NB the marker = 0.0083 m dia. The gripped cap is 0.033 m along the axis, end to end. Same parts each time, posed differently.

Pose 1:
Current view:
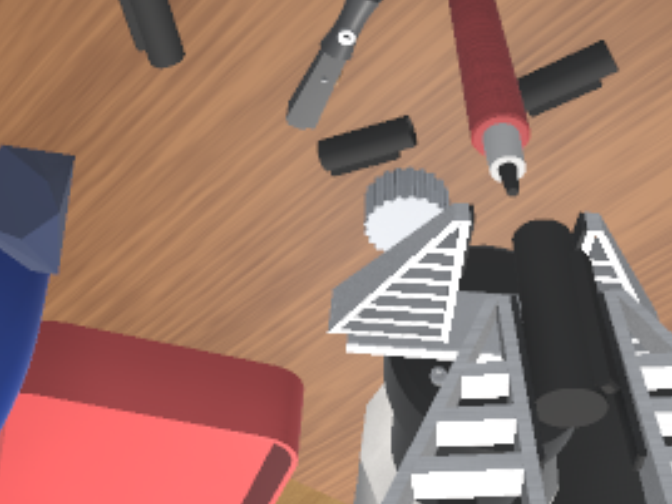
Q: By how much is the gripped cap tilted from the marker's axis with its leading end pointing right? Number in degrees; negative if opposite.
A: 3
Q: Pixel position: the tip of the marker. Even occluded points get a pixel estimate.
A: [512, 192]

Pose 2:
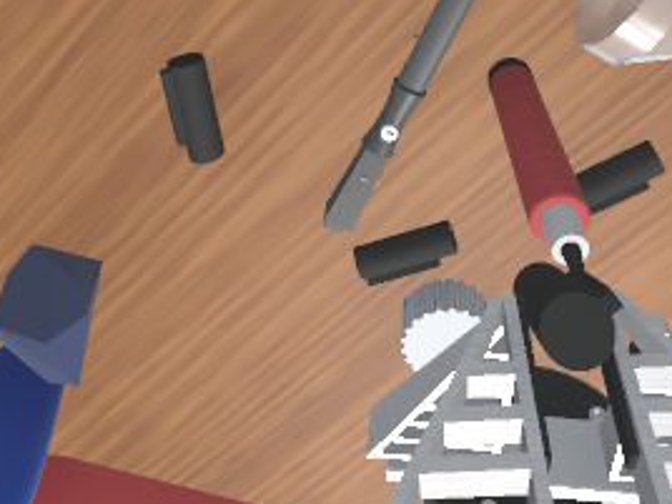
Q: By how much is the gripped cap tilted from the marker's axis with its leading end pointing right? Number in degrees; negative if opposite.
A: -7
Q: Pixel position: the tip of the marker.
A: [578, 272]

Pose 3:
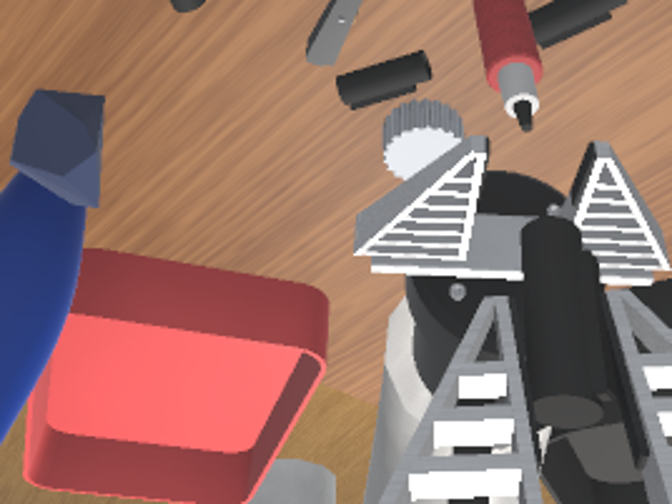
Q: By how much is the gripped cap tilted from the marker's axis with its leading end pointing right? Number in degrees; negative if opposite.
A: 7
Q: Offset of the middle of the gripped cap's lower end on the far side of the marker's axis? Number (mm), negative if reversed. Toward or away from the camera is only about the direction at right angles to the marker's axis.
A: 0.1
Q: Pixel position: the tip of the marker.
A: [527, 128]

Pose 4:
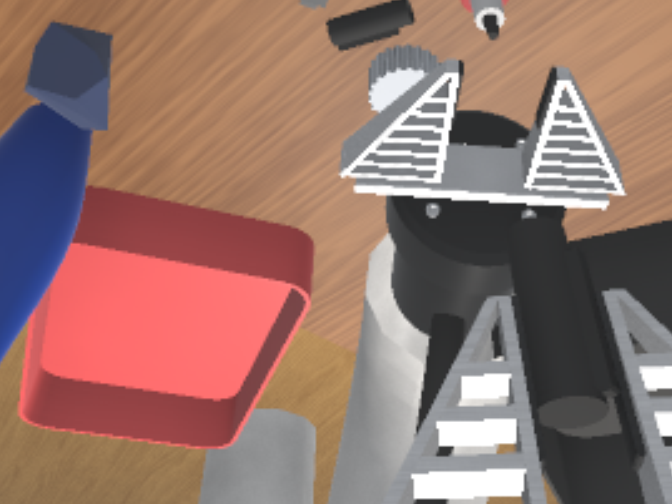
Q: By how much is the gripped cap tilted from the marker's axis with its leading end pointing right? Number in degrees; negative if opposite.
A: 0
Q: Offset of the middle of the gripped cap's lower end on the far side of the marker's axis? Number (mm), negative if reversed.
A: 0.0
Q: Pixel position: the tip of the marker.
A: [493, 36]

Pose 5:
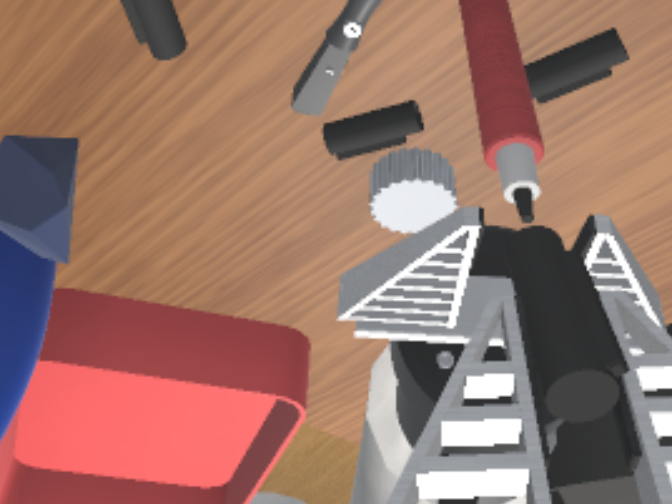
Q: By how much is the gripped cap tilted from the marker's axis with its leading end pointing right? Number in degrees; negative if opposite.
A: -5
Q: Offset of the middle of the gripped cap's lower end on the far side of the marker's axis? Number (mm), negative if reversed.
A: -2.6
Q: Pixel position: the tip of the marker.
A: [527, 219]

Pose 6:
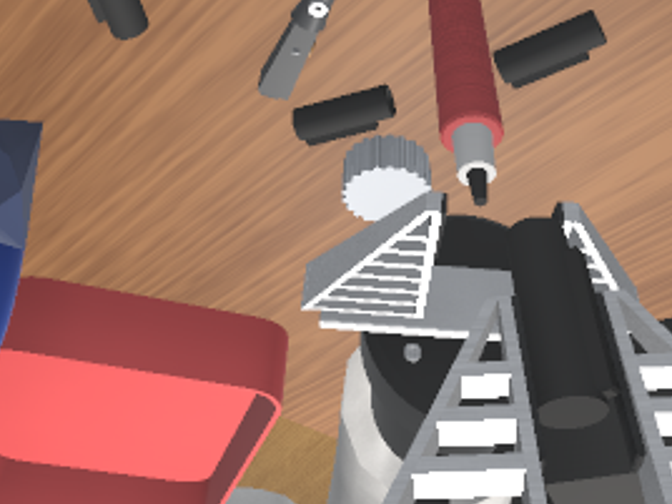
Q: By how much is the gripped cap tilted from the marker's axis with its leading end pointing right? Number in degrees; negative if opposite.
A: -1
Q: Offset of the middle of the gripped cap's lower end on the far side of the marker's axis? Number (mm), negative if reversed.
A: 5.2
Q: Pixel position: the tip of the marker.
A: [480, 202]

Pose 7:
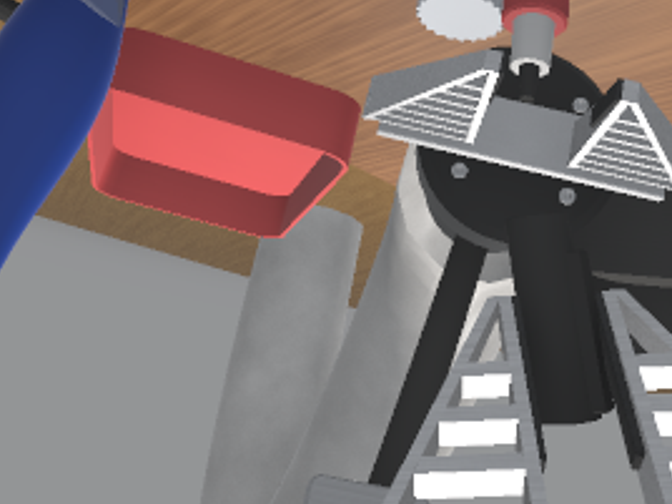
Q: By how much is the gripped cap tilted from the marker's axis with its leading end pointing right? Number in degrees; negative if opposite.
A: -14
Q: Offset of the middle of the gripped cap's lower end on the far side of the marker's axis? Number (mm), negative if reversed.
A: 3.9
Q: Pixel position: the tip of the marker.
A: [526, 98]

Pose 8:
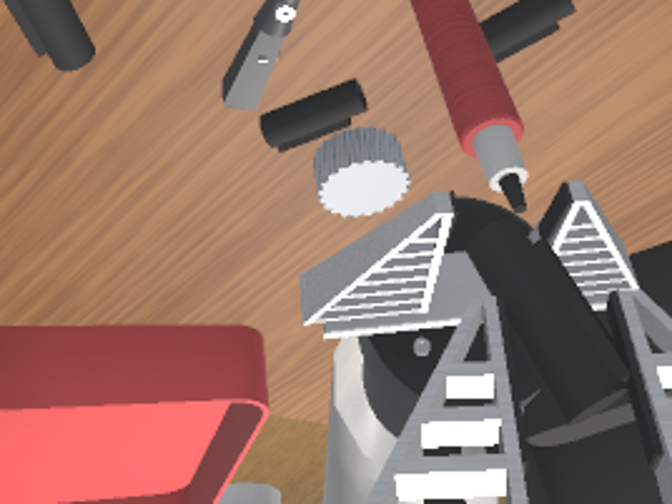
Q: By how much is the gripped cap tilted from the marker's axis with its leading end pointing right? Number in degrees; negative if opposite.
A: -12
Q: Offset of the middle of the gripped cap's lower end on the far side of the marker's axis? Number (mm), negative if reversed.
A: 2.1
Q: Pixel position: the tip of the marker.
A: [520, 209]
